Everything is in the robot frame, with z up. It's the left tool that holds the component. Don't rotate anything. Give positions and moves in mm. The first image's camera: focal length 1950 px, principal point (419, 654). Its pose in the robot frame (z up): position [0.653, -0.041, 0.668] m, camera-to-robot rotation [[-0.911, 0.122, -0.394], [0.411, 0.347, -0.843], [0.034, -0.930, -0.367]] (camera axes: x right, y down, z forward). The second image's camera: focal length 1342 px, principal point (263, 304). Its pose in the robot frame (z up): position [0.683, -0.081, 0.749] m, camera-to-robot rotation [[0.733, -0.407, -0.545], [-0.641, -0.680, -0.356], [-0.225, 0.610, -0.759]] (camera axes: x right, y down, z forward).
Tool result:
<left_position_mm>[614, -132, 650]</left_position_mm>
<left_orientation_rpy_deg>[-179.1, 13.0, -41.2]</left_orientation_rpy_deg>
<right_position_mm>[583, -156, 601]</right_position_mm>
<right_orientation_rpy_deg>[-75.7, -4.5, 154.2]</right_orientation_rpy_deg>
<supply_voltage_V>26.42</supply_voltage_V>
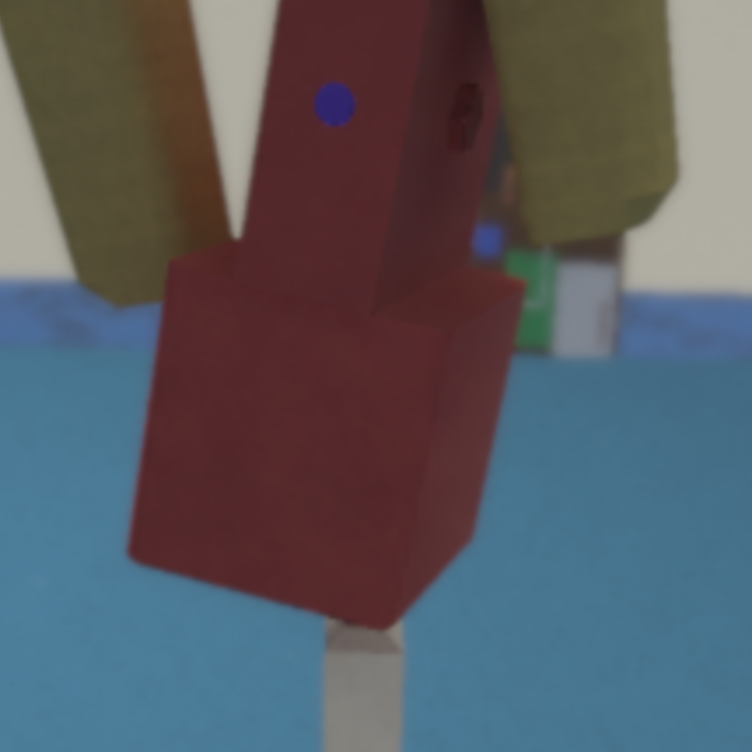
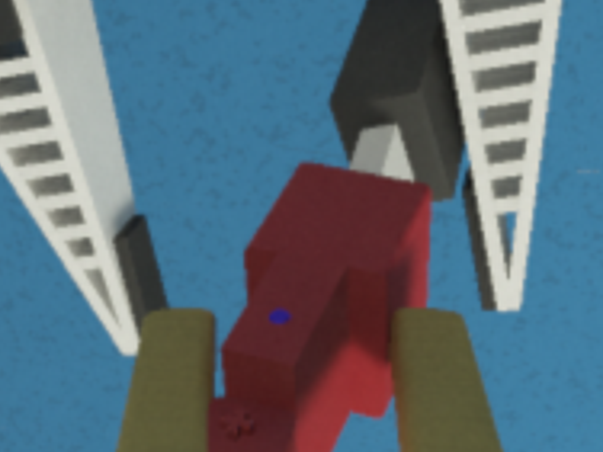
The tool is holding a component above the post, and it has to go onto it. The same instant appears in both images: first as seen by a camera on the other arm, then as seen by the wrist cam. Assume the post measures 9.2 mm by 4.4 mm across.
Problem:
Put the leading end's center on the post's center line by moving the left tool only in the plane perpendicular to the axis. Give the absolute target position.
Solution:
[609, -136, 650]
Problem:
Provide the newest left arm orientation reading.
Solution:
[-179.1, 13.0, -41.2]
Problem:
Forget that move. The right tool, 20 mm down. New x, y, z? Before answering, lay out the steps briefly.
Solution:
Now at [583, -156, 601]
Move by [0, 0, -20]
x: 583 + 0 = 583
y: -156 + 0 = -156
z: 601 - 20 = 581
Final answer: [583, -156, 581]
